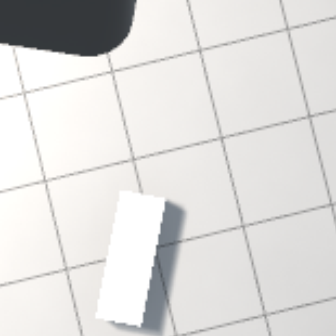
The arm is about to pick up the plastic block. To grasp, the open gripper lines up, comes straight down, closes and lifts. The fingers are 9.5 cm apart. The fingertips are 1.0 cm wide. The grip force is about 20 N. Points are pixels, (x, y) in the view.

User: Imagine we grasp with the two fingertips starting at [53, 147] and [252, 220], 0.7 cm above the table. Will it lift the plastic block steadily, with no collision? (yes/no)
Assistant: no
